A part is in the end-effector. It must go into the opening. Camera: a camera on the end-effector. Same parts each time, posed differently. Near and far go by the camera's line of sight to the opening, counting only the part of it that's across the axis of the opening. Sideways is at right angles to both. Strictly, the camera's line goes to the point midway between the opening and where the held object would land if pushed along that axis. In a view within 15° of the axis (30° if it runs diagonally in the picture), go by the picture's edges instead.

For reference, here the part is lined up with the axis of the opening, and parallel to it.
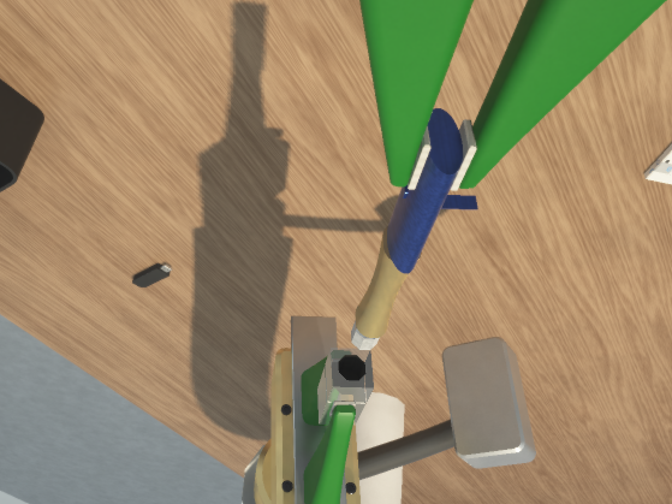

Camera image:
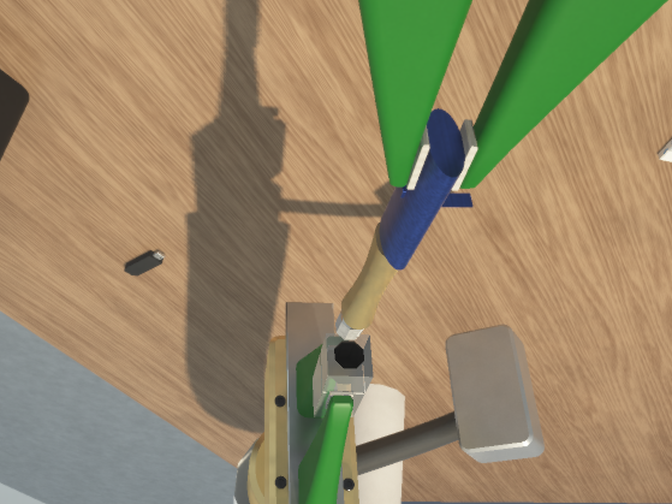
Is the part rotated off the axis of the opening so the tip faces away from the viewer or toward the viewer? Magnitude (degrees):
0 deg

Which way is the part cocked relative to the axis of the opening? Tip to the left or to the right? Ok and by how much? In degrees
3 deg left

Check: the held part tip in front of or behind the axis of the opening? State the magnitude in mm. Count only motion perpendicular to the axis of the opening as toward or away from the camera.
6.7 mm behind

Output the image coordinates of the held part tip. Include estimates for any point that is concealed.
(348, 328)

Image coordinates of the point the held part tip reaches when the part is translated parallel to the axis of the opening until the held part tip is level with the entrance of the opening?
(346, 332)

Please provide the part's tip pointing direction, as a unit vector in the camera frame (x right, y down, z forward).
[-0.06, 0.52, 0.85]

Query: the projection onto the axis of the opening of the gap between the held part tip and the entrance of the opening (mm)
3.0

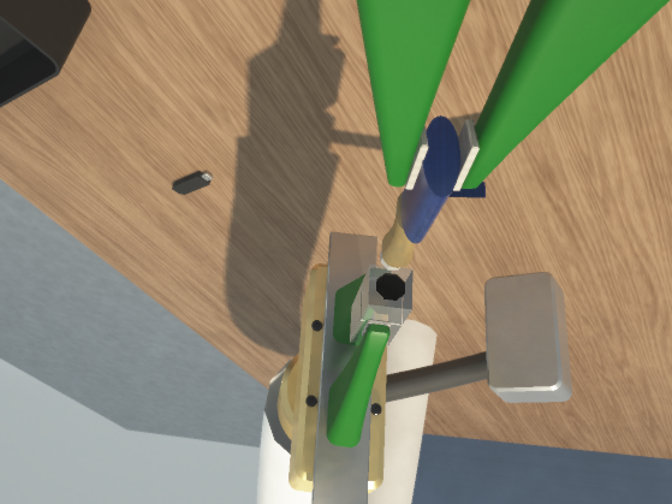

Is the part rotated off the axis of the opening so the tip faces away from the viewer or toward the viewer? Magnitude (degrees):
13 deg away

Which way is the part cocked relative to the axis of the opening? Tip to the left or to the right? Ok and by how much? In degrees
0 deg

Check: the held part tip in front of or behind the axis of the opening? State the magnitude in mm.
8.7 mm behind

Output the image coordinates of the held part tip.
(392, 258)

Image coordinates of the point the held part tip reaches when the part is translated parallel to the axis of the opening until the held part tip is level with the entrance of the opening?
(392, 259)

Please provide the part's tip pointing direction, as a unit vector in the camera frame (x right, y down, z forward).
[0.12, 0.27, 0.96]

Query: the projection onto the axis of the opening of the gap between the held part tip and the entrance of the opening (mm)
1.0

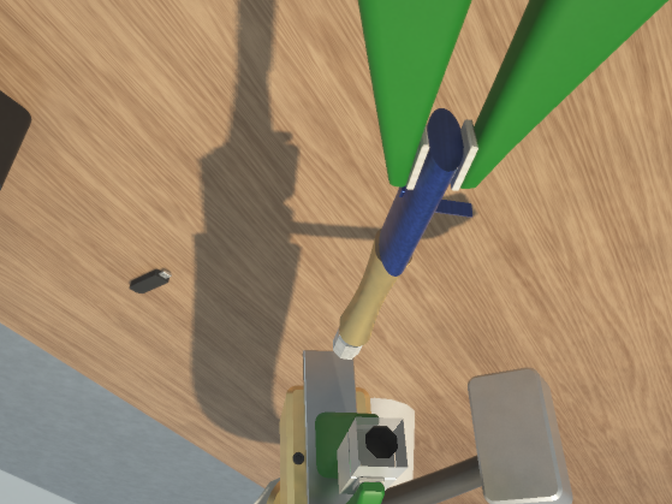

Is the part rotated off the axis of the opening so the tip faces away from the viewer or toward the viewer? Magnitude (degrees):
5 deg toward

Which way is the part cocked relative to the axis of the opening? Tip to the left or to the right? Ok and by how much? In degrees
1 deg left

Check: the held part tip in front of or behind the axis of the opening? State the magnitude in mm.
19.6 mm behind

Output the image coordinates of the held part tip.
(345, 347)

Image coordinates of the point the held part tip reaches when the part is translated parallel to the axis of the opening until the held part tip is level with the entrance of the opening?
(345, 348)

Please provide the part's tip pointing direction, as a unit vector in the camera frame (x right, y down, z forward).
[-0.08, 0.58, 0.81]

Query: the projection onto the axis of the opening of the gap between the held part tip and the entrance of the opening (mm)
0.5

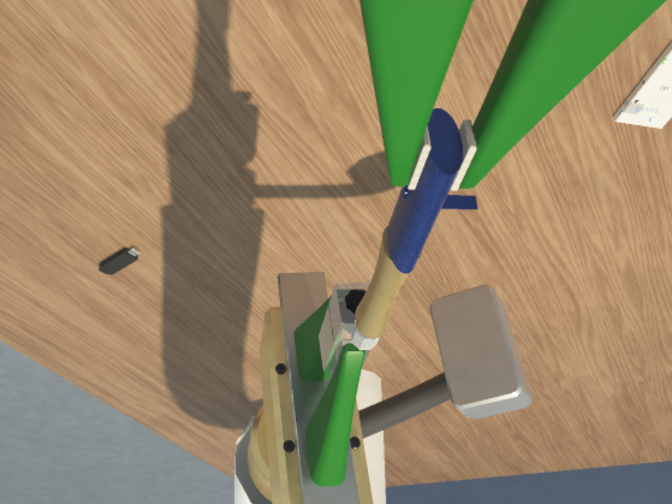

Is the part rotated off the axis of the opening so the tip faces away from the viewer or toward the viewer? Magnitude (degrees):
1 deg away

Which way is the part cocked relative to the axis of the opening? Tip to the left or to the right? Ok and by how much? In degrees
1 deg right

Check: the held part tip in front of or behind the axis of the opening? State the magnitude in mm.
11.4 mm in front

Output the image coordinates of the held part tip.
(363, 338)

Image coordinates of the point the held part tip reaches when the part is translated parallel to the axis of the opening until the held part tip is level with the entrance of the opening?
(363, 338)

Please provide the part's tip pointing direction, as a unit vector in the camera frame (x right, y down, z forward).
[-0.01, 0.55, 0.83]

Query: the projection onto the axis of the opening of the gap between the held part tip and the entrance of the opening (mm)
0.2

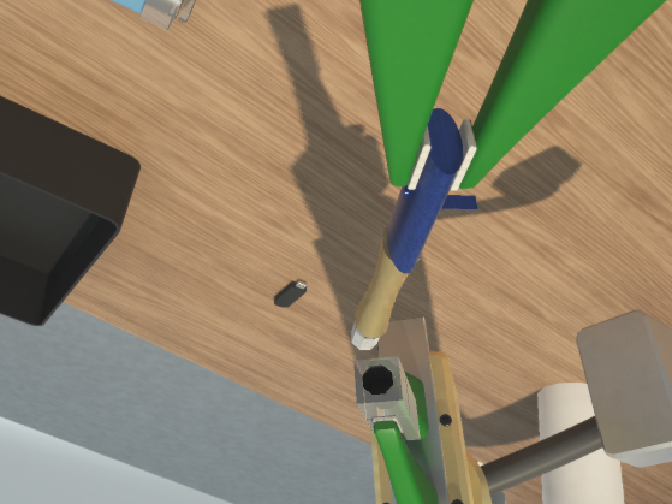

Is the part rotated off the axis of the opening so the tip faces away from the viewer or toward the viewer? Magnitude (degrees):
7 deg away

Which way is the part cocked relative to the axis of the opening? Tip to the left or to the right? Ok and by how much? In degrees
18 deg left

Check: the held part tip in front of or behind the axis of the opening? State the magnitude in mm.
11.6 mm behind

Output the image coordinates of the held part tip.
(363, 338)

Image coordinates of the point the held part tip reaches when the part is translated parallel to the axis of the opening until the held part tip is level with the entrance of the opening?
(366, 345)

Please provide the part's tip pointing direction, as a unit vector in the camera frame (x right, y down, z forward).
[-0.01, 0.55, 0.83]

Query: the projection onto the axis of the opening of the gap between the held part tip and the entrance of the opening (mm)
5.5

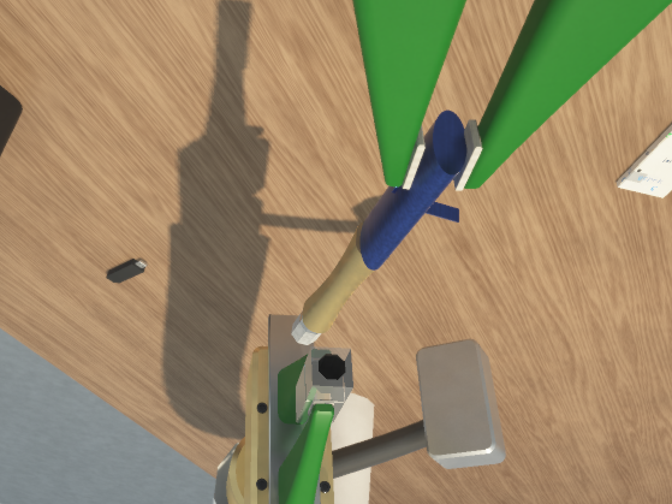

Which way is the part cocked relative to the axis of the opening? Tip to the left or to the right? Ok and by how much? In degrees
9 deg left

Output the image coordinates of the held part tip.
(303, 332)

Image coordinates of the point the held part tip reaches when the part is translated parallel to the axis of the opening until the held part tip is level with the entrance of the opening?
(293, 364)

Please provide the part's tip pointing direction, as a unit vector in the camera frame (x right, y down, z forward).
[-0.22, 0.53, 0.82]

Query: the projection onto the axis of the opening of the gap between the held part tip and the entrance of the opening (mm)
26.0

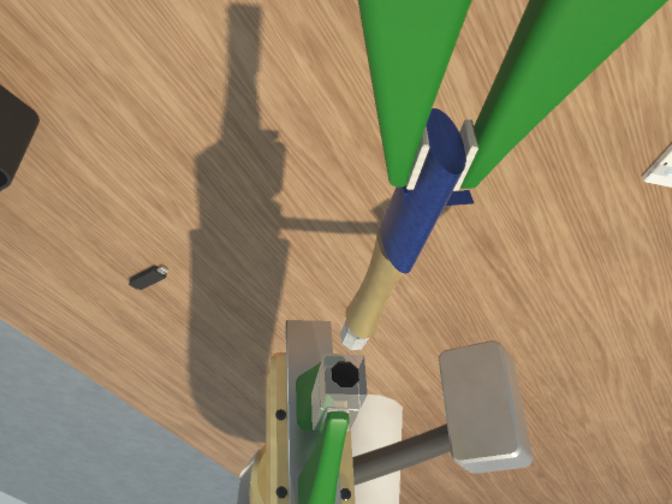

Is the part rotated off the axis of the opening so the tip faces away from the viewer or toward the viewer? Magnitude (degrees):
1 deg toward

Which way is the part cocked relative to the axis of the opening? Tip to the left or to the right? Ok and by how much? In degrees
2 deg left

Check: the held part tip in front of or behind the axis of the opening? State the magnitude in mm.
2.3 mm behind

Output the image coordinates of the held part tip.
(353, 338)

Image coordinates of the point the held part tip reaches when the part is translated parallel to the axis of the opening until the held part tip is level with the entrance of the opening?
(342, 366)

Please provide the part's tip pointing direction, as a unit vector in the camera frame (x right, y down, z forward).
[-0.05, 0.55, 0.83]

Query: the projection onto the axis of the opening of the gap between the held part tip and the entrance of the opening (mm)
23.1
